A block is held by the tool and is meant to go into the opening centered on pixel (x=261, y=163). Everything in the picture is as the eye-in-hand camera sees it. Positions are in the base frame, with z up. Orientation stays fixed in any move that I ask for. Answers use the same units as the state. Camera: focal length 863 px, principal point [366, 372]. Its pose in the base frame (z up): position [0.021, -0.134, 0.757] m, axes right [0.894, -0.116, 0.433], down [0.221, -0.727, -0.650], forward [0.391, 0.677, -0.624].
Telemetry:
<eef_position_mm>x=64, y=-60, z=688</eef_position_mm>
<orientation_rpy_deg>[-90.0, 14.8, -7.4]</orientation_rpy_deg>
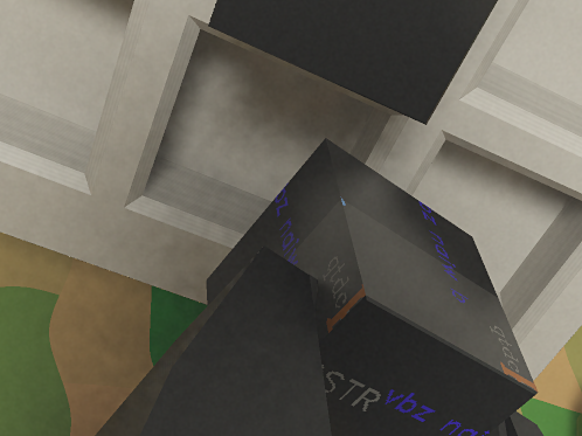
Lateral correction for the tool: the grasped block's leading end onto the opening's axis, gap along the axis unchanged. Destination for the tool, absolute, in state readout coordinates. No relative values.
x=50, y=-58, z=690
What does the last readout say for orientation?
[-90.0, 14.8, -7.4]
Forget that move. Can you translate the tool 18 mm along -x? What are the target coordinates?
x=46, y=-60, z=688
